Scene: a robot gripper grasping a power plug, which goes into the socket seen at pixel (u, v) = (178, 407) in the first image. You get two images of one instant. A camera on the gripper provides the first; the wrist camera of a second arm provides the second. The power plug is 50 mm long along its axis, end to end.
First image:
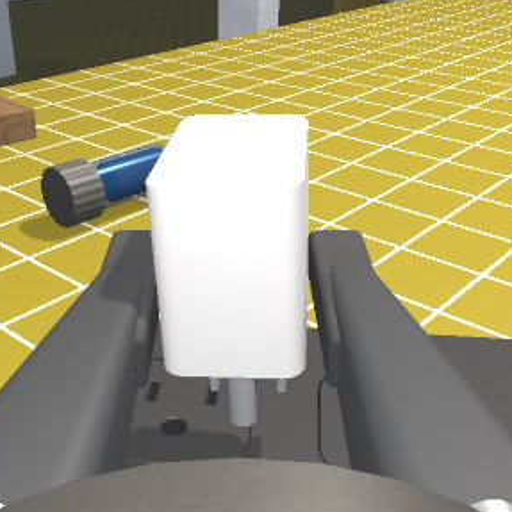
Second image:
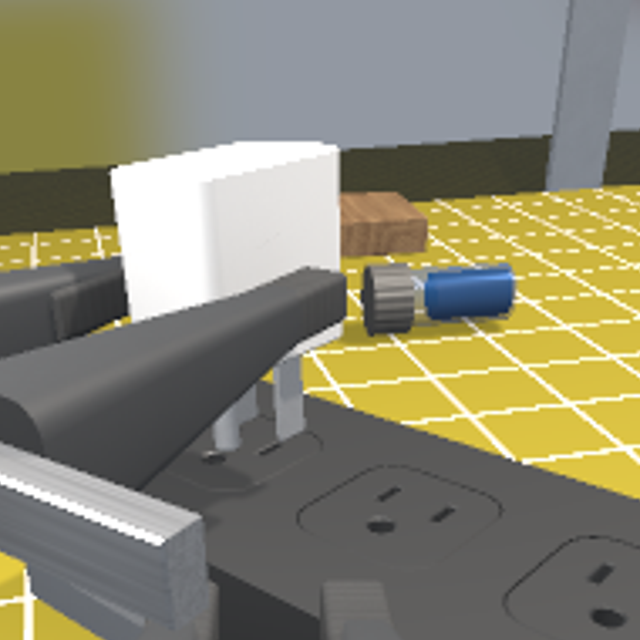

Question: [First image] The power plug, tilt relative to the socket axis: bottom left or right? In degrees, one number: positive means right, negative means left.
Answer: 3
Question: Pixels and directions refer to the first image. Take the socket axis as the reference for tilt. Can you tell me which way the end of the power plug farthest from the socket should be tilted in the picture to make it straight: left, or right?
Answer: Right
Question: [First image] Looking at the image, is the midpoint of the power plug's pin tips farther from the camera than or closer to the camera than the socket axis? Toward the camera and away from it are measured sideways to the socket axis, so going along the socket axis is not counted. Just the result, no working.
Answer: closer
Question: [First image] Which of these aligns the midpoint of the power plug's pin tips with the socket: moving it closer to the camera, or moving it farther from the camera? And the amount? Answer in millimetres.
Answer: 12.0 mm farther
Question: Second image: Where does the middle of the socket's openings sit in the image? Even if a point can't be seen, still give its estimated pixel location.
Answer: [232, 448]
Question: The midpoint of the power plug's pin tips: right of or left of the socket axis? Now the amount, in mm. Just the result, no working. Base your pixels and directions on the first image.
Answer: 13.5 mm right
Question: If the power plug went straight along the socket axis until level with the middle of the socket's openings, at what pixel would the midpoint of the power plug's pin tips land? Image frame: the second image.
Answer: [251, 485]
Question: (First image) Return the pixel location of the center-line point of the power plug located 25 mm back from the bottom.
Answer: [241, 282]
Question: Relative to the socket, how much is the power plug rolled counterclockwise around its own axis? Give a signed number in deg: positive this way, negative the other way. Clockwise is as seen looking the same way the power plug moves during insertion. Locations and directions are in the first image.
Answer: 0
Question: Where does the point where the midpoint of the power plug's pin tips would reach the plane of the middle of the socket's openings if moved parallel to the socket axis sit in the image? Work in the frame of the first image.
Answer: [246, 444]
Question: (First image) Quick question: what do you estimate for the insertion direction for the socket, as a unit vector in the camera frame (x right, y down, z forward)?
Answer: [0.00, 0.91, 0.42]
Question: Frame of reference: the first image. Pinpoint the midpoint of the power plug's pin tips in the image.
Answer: [247, 399]
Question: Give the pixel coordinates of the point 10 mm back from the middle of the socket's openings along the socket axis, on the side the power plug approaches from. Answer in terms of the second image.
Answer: [230, 405]
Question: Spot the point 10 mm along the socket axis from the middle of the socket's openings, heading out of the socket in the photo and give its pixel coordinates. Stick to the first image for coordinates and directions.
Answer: [176, 367]
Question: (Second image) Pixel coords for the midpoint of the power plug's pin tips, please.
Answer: [249, 437]
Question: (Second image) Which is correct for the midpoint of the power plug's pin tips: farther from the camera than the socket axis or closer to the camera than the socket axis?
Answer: closer
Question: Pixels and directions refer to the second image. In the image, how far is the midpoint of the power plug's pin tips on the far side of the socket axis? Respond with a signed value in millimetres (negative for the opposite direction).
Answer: -17.7
